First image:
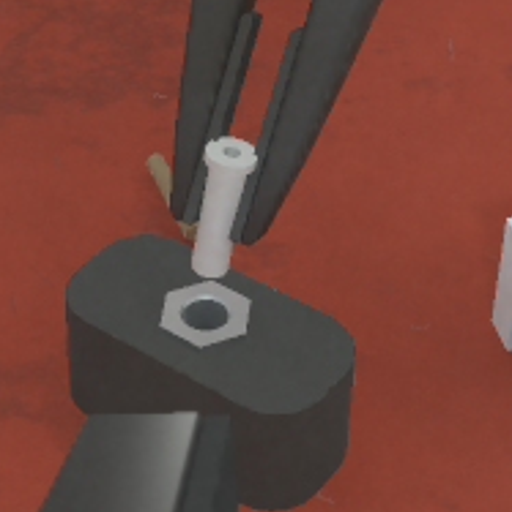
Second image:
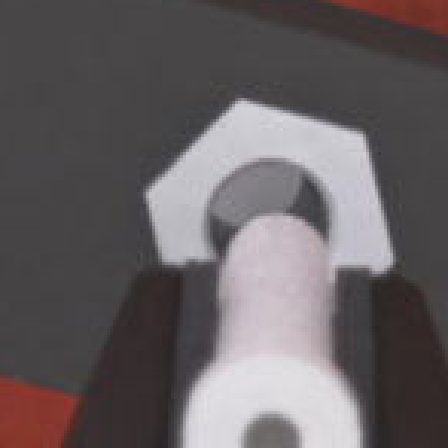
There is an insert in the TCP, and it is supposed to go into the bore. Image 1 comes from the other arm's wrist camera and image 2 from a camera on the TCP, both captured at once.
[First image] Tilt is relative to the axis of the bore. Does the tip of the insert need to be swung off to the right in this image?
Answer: Yes.

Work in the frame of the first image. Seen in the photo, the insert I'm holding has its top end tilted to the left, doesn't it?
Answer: No

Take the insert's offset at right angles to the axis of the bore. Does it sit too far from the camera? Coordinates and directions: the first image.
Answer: No.

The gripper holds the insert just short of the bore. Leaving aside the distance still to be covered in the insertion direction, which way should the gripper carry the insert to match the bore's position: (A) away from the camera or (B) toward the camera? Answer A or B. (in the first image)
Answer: A

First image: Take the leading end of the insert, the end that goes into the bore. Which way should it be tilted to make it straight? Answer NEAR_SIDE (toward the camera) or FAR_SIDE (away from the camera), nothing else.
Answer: FAR_SIDE

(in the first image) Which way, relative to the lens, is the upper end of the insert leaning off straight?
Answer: Away from the lens

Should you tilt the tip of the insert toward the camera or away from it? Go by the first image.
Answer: away
